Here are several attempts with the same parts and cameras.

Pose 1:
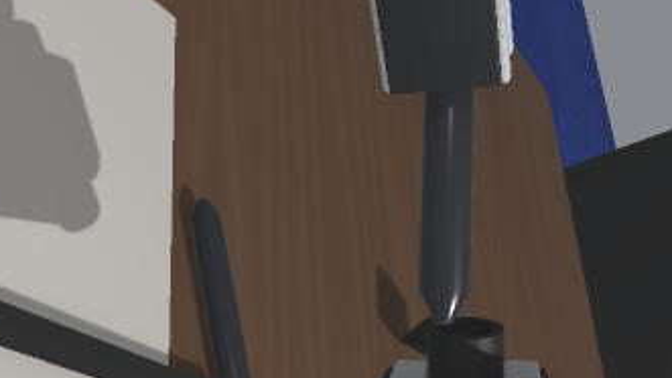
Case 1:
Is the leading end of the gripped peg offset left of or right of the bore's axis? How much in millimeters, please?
left, 4.4 mm
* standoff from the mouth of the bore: 1.7 mm

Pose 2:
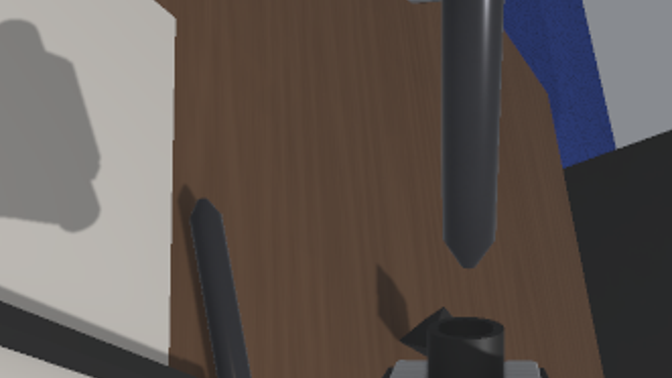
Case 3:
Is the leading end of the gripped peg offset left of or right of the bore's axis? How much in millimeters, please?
right, 0.5 mm
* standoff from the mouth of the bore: 13.0 mm

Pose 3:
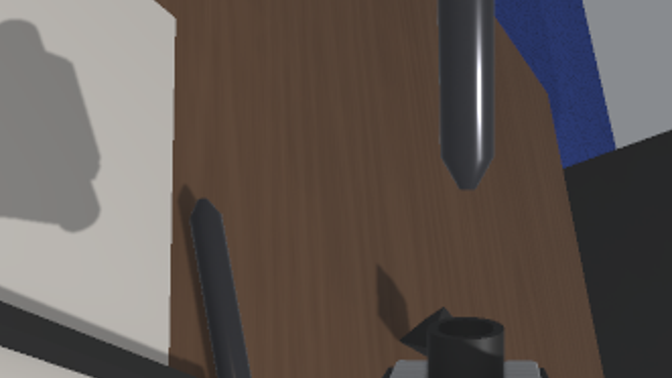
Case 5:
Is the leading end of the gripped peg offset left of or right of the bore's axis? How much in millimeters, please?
right, 0.3 mm
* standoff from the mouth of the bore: 27.7 mm

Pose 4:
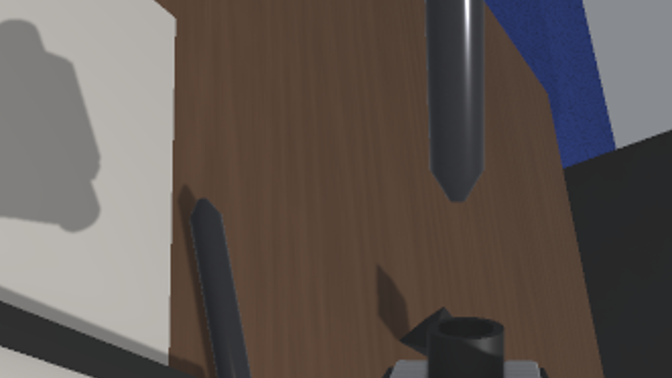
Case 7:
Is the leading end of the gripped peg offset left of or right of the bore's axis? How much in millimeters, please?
left, 1.7 mm
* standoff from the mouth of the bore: 25.7 mm

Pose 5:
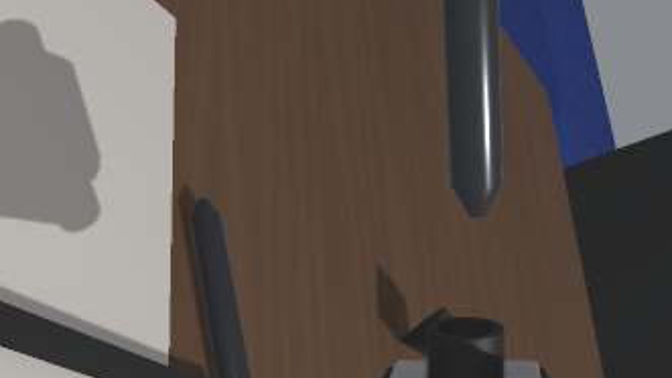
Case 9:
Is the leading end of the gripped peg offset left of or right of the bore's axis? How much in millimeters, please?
right, 2.2 mm
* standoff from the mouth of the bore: 22.6 mm

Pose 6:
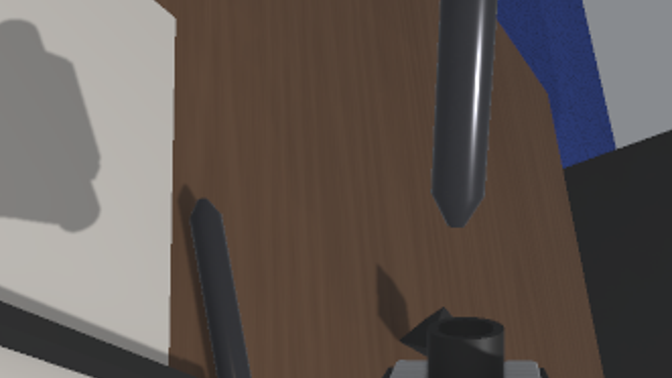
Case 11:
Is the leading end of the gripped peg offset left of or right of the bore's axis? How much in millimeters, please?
left, 2.0 mm
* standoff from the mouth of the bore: 20.8 mm

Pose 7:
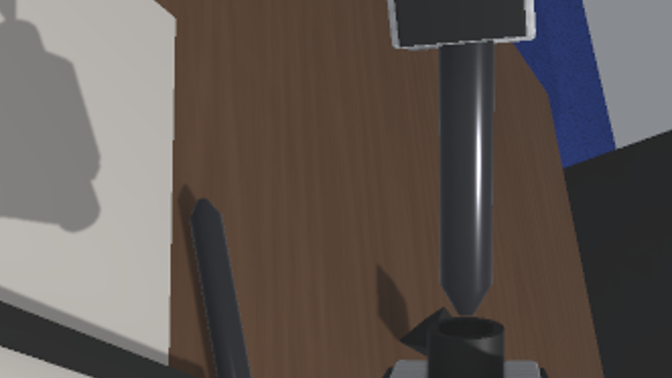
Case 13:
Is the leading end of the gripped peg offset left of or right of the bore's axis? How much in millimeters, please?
0.0 mm
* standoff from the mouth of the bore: 2.9 mm

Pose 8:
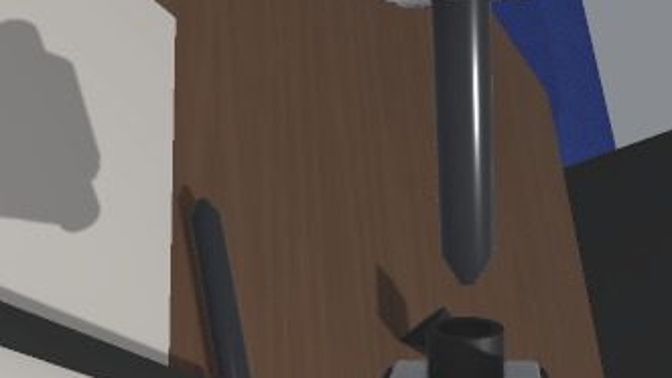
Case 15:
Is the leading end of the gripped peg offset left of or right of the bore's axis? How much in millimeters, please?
right, 0.3 mm
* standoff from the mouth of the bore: 10.4 mm
